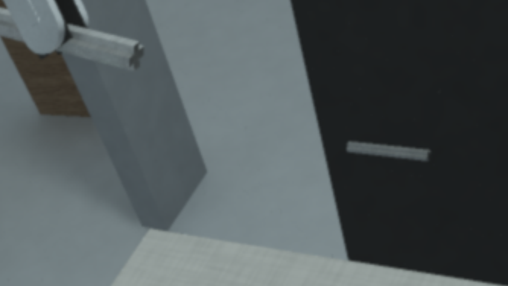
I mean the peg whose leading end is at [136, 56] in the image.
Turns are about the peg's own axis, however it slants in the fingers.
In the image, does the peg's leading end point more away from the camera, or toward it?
Toward
